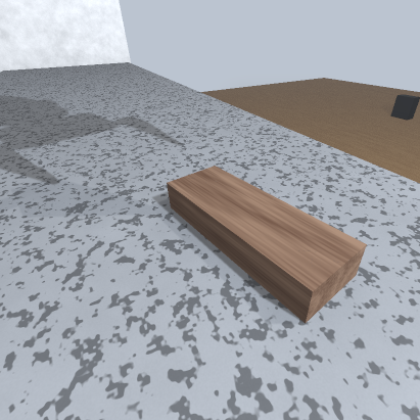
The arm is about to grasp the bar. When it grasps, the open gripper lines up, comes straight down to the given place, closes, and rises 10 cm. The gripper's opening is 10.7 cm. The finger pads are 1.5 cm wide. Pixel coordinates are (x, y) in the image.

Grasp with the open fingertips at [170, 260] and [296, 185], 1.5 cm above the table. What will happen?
It's held firmly, and lifts cleanly.
